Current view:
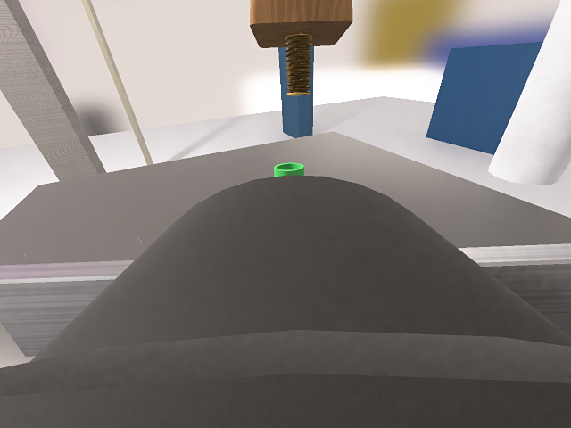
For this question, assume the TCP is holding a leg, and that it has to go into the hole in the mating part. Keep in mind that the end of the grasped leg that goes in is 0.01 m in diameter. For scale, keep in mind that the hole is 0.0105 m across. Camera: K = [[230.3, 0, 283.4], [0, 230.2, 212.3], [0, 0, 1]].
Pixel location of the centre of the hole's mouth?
(288, 166)
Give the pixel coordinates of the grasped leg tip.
(298, 95)
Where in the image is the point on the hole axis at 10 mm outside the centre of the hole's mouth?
(287, 144)
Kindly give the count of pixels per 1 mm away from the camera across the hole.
0.6
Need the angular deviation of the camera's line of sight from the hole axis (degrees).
75 degrees
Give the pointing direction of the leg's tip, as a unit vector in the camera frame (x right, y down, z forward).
[0.03, 0.91, 0.42]
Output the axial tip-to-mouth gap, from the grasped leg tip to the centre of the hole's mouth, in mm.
29 mm
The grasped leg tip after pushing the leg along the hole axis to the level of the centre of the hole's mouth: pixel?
(300, 166)
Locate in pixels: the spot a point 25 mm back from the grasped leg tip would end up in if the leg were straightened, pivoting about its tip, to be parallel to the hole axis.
(297, 15)
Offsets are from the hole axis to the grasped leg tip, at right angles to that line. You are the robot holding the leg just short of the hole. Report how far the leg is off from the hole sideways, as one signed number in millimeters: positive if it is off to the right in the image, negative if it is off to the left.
+5 mm
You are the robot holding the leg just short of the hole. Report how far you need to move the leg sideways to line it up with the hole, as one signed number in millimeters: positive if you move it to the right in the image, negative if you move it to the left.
-5 mm
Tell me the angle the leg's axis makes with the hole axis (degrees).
3 degrees
